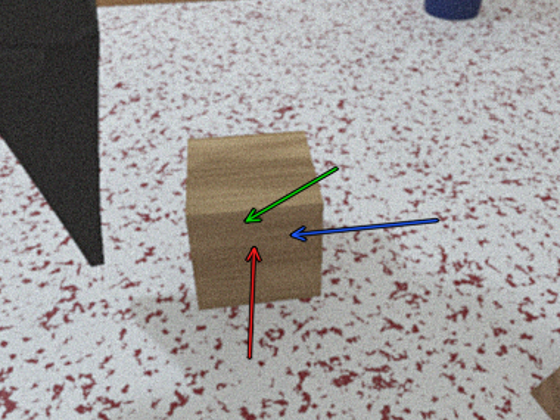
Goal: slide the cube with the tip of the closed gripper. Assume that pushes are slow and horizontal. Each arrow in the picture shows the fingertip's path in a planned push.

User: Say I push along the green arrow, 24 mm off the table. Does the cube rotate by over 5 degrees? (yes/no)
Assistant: yes
